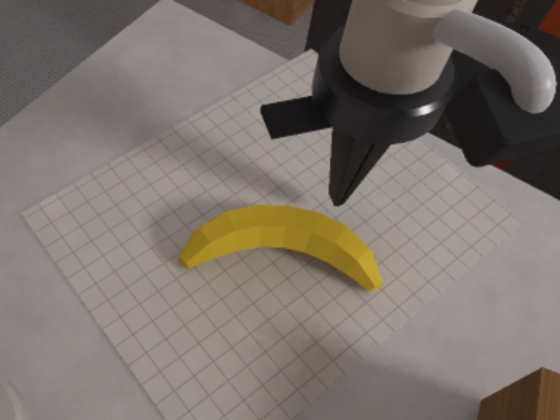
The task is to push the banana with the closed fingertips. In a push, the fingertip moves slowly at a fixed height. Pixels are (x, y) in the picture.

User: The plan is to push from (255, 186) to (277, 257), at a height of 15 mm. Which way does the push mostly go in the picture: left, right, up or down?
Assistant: down

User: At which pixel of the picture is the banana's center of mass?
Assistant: (282, 237)

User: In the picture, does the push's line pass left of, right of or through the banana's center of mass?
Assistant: Left of it

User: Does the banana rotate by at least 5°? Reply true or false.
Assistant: true
